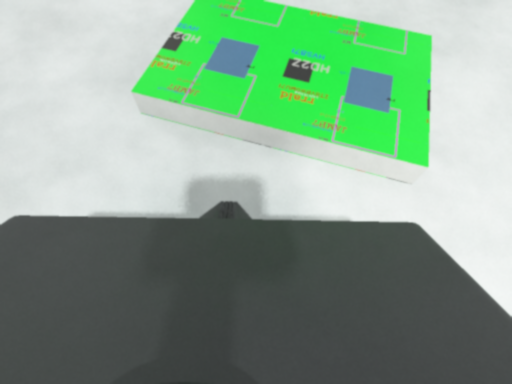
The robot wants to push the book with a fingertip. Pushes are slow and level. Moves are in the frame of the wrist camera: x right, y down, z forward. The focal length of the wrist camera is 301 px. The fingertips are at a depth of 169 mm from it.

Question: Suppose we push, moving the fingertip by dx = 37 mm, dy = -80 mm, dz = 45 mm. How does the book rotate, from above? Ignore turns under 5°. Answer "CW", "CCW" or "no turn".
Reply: no turn
